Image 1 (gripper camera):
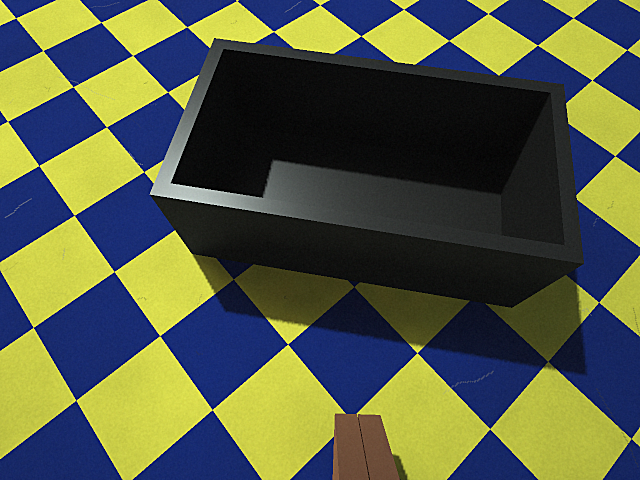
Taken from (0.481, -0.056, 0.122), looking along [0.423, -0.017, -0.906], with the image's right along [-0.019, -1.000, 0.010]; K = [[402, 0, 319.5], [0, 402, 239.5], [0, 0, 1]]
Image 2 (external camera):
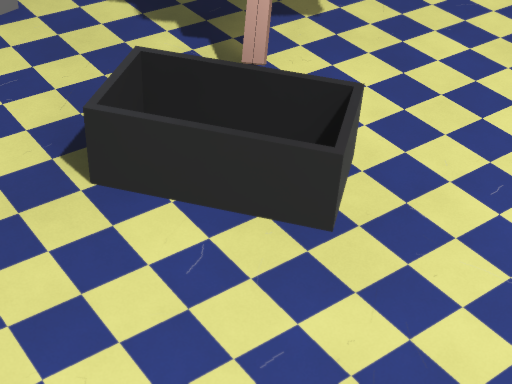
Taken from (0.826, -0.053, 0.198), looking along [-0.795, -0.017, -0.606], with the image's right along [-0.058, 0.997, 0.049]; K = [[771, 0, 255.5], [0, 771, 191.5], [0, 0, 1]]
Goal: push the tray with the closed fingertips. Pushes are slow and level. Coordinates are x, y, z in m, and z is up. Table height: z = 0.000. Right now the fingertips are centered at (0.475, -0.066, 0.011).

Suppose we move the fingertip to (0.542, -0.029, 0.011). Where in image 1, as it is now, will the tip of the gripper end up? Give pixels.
(228, 214)

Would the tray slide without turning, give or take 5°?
No.
